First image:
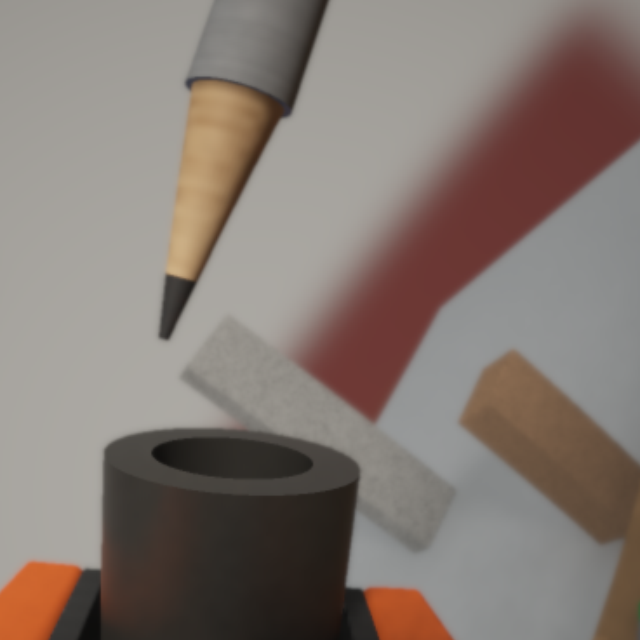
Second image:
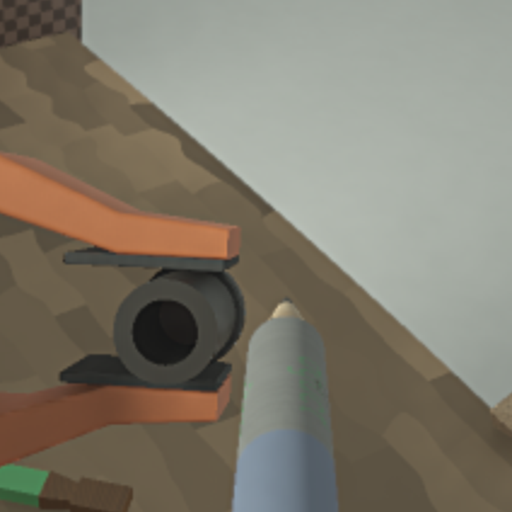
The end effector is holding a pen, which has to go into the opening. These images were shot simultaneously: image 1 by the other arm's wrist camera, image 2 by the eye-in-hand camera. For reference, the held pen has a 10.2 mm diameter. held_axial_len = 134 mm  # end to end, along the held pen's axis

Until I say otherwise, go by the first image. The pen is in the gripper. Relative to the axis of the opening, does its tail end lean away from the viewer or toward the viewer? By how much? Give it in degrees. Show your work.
If it were straight, the pen would be seen about 84° from end-on
It's seen about 87° from end-on
Its tail end leans 87 - 84 = 3° away from the viewer, so its leading end points toward the viewer
Final answer: 3° away
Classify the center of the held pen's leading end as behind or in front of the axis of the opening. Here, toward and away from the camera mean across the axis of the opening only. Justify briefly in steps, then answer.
Leading end at (163, 339), opening at (232, 456)
Gap along the axis ≈ 5.4 mm
Pushed straight in, it lands at (159, 398)
Its miss has a component of 52.4 px away from the viewer
Scale that way ≈ 2.64 px/mm
Offset = 52.4 / 2.64 = 19.8 mm
Final answer: behind
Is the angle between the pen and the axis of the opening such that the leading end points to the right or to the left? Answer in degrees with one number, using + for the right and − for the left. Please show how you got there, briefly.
Leading end at (163, 339)
30 mm back along its center line: (259, 35)
If it were straight, that would be at (190, 17)
The difference has a component of 70.7 px to the right
At about 11.07 px/mm, that's 70.7 / 11.07 = 6.4 mm
Its tail end leans asin(6.4 / 30) = 12° that way, so its leading end points to the left
Final answer: -12
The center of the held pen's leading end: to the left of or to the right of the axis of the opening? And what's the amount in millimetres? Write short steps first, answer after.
Leading end at (163, 339), opening at (232, 456)
Gap along the axis ≈ 5.4 mm
Pushed straight in, it lands at (159, 398)
Its miss has a component of 74.1 px to the left
Scale that way ≈ 12.64 px/mm
Offset = 74.1 / 12.64 = 5.9 mm
Final answer: 5.9 mm left
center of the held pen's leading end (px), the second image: (286, 300)
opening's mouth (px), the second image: (164, 332)
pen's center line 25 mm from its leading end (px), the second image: (286, 357)
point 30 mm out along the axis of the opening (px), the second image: (127, 359)
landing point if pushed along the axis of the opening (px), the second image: (288, 297)
